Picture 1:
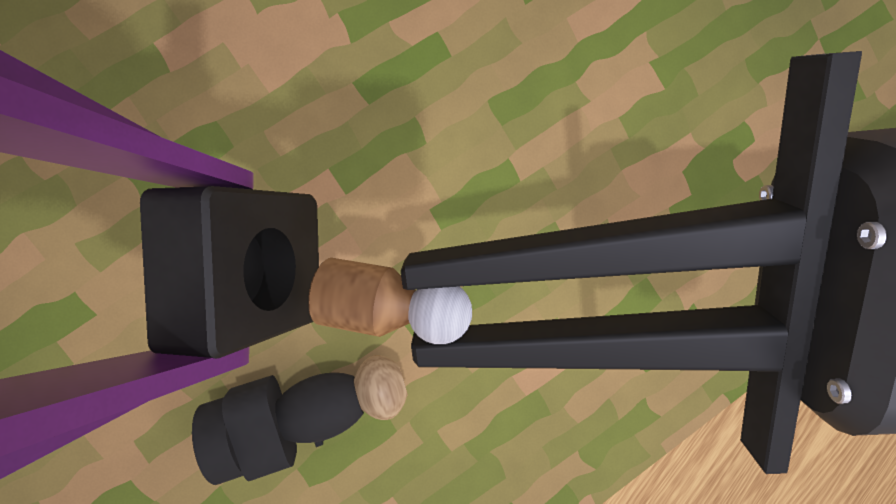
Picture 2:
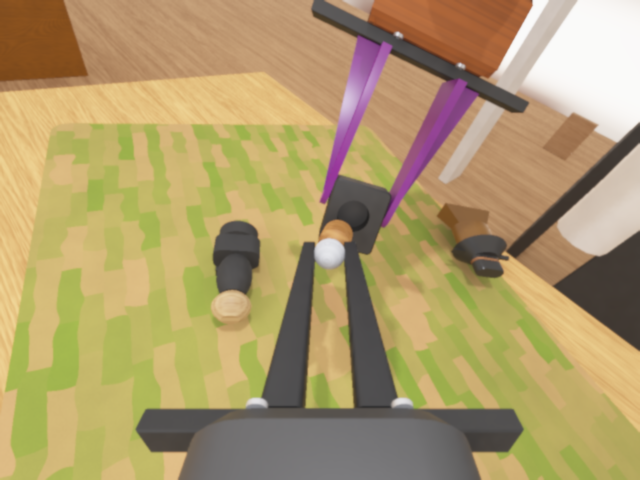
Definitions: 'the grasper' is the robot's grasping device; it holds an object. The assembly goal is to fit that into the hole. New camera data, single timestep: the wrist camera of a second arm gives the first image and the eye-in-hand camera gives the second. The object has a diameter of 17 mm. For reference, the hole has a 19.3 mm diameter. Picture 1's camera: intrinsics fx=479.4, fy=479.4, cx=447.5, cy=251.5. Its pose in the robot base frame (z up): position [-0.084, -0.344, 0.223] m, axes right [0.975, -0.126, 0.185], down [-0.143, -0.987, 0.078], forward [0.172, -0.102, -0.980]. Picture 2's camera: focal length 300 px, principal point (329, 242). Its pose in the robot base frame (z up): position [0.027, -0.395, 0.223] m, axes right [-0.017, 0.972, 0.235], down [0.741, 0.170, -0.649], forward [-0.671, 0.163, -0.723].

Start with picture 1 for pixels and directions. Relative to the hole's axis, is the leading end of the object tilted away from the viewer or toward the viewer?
Toward
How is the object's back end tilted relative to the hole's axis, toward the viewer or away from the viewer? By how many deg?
Away, 5°
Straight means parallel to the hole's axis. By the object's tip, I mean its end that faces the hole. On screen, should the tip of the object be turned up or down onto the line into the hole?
down
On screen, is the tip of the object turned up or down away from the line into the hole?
up
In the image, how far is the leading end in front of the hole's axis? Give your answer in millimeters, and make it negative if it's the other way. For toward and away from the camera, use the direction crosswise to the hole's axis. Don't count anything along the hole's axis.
-11.4
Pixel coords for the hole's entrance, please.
(271, 269)
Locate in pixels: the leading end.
(324, 290)
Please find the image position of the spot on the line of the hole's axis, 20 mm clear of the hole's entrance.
(349, 270)
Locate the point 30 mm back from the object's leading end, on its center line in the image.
(440, 311)
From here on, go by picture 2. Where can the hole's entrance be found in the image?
(353, 216)
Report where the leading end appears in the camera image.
(338, 233)
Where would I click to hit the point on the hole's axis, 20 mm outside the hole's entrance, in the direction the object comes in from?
(355, 226)
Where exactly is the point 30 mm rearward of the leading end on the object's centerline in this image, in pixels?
(329, 254)
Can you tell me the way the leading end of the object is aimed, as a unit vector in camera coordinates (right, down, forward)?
[0.16, -0.36, 0.92]
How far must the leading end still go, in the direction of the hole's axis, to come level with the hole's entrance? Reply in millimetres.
7.4 mm
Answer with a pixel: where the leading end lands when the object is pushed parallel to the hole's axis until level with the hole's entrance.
(337, 229)
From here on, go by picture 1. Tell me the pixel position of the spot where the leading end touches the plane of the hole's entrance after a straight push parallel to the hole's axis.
(298, 289)
